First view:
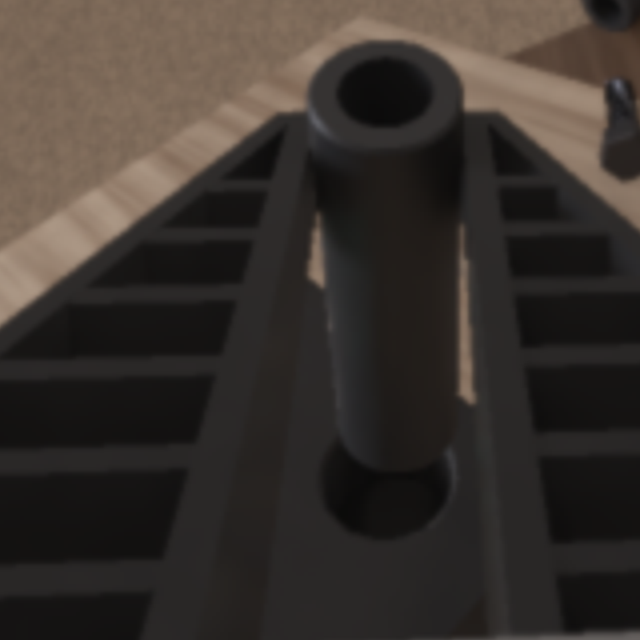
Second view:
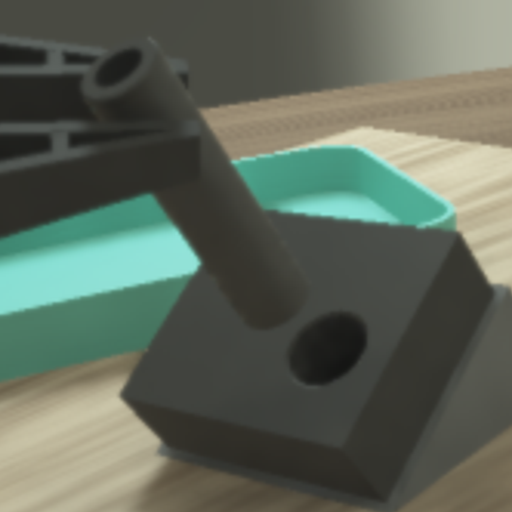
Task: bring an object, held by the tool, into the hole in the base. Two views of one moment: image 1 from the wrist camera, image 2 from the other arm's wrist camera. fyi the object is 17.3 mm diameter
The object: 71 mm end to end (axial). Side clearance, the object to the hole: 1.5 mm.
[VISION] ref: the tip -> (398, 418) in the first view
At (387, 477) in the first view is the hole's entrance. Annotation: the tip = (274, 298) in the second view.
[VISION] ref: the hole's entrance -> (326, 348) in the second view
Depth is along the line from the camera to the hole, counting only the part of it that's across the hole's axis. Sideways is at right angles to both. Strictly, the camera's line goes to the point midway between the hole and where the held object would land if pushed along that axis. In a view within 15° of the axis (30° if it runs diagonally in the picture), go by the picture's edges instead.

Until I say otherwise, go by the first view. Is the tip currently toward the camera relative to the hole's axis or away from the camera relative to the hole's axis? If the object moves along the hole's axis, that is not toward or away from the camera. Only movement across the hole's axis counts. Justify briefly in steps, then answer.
The first view: tip at (398, 418), hole at (387, 477)
The second view: tip at (274, 298), hole at (326, 348)
Let g be the gap along the axis, d the offset away from the first view's camera, and s the offset to the right in the first view
s ≈ 2.1 mm
In the first view it looks 8.1 mm out along the axis: 0.44 g + 0.9 d - 0.01 s = 8.1
In the second view it looks 15.6 mm out along the axis: 0.73 g - 0.14 d - 0.67 s = 15.6
Solving: g = 22.9 mm, d = -2.2 mm
=> toward
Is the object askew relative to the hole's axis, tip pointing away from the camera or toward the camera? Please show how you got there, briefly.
Tip at (398, 418)
50 mm back along its center line: (390, 207)
If it were straight, that would be at (390, 219)
The difference has a component of 11.9 px away from the camera
At about 6.76 px/mm, that's 11.9 / 6.76 = 1.8 mm
Its back end leans asin(1.8 / 50) = 2° that way, so its tip points toward the camera
=> toward
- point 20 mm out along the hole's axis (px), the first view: (384, 416)
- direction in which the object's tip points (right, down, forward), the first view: [-0.07, 0.65, 0.75]
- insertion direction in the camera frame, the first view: [-0.08, 0.63, 0.78]
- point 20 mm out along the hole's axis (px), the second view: (287, 296)
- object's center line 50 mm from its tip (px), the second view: (168, 142)
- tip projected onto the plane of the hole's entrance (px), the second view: (320, 358)
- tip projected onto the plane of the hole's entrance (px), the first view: (401, 488)
